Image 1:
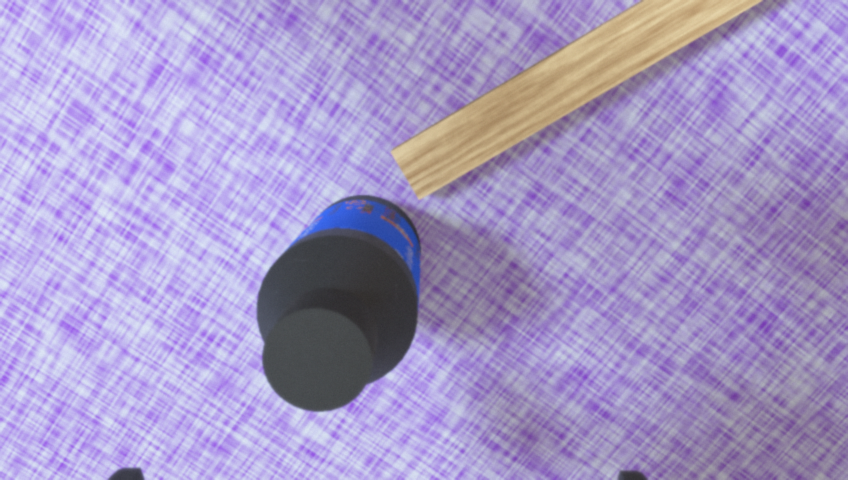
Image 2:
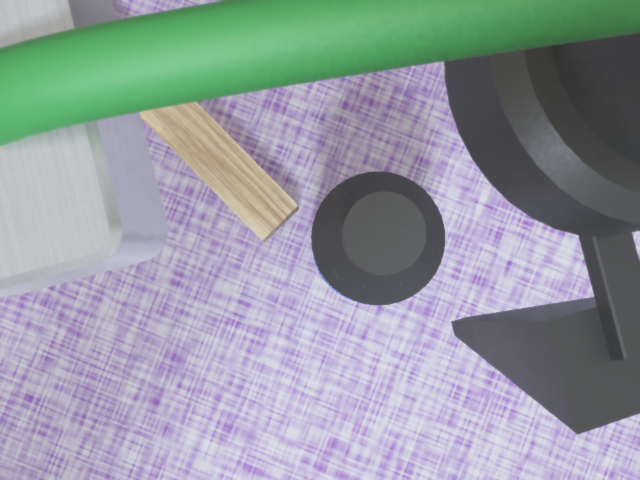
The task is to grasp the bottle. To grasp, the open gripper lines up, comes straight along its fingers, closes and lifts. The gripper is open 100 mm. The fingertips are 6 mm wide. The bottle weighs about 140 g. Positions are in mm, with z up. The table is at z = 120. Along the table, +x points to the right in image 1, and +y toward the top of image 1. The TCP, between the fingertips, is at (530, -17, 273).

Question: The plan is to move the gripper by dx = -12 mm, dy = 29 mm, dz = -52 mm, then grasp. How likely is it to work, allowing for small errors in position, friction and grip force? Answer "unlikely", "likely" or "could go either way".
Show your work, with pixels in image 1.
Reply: Open fingertips: (173, 277) and (529, 278)
Their height above the table: 101 mm
Way in: clear.
The fingers overlap it by 24 mm from their tips.
Width at the pads: 27 mm
Once gripped, the pads press on it head-on.
Weight: about 140 g
Center of mass: (349, 284)
The pads can hold that.
Answer: likely

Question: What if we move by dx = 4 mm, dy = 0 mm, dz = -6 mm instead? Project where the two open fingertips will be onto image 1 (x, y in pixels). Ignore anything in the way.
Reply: (174, 459) and (627, 461)

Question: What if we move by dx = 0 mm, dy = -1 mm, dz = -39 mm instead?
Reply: (206, 396) and (575, 398)
